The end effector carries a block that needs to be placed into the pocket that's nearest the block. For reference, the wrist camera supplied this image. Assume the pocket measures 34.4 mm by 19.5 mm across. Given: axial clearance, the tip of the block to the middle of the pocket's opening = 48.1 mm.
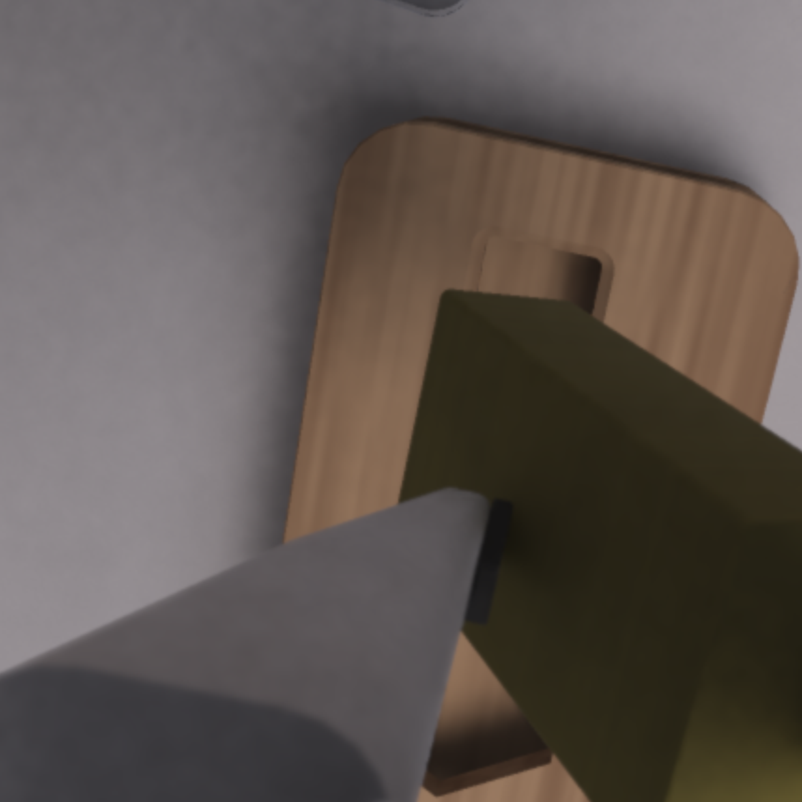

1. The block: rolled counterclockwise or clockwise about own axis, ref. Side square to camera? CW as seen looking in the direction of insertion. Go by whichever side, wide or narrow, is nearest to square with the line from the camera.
counterclockwise
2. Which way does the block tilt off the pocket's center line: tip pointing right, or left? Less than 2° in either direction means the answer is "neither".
left
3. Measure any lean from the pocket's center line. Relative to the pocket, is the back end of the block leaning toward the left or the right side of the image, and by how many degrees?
Toward the right side, 30 degrees
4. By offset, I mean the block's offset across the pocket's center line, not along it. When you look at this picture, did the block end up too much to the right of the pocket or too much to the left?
left
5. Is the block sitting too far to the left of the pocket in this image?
Yes
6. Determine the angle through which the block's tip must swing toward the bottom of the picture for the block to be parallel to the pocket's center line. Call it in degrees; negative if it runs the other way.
8
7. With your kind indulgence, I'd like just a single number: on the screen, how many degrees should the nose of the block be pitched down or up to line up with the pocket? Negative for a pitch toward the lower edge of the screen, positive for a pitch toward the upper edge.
-8°
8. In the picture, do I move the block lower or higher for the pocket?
Move it lower in the picture.
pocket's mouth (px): (525, 349)
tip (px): (482, 420)
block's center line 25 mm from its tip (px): (577, 509)
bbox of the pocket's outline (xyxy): [448, 236, 604, 457]
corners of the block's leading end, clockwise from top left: (441, 287), (574, 300), (518, 538), (388, 542)
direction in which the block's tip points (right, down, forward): [-0.51, -0.34, 0.79]
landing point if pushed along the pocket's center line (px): (513, 333)
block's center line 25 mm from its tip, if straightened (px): (456, 492)
